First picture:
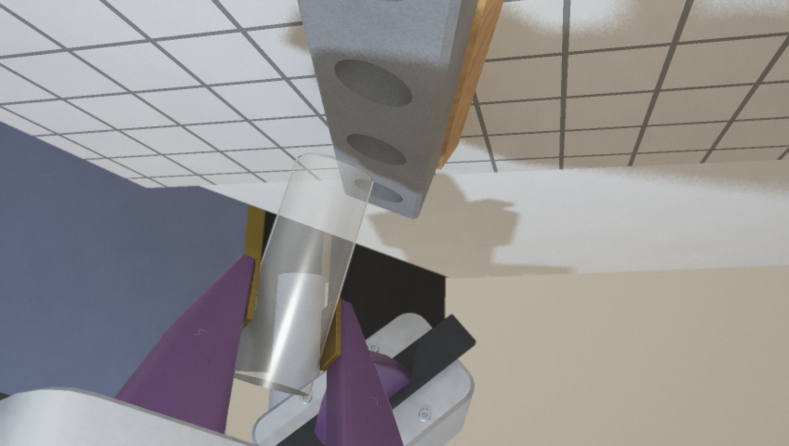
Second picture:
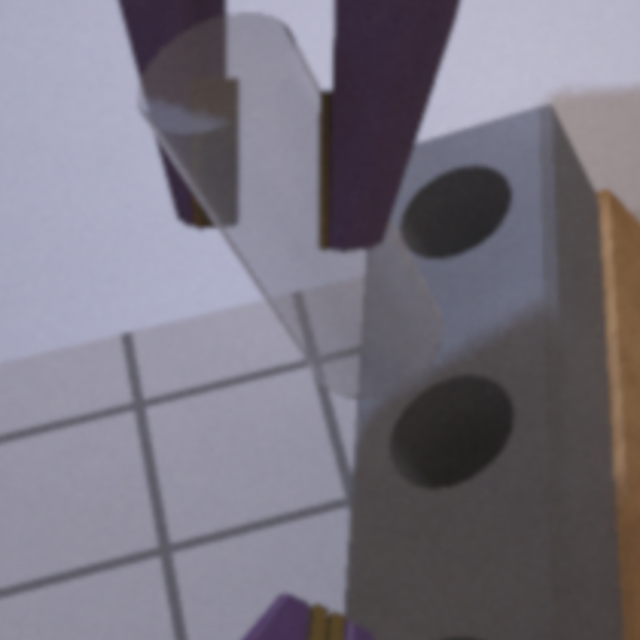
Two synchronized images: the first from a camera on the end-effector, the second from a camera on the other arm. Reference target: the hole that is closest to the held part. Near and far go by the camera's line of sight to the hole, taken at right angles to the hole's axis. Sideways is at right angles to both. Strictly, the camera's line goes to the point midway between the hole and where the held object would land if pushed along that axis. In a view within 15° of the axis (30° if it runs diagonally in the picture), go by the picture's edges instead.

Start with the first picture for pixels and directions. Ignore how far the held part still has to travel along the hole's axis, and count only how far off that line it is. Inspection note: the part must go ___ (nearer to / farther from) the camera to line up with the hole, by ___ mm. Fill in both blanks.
Nearer to, 1.1 mm
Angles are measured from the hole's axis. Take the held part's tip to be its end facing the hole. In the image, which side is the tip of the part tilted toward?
Left
